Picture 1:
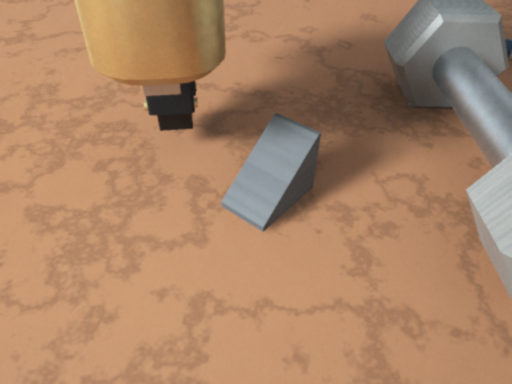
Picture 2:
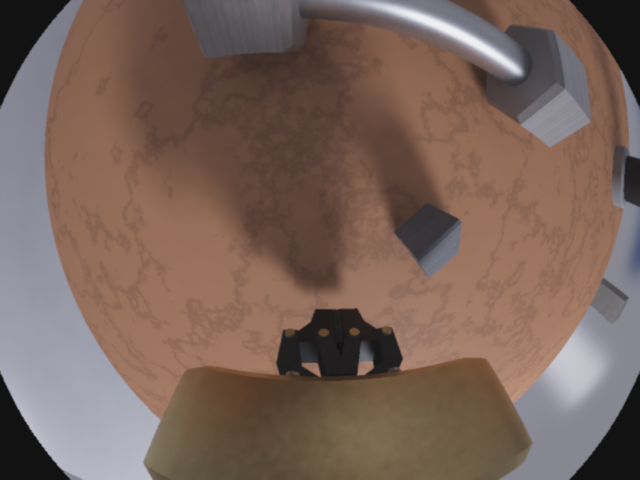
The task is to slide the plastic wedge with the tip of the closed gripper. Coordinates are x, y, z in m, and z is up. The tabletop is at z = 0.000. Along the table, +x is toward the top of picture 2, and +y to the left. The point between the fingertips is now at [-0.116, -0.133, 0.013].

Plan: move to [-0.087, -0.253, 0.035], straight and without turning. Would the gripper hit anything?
No.
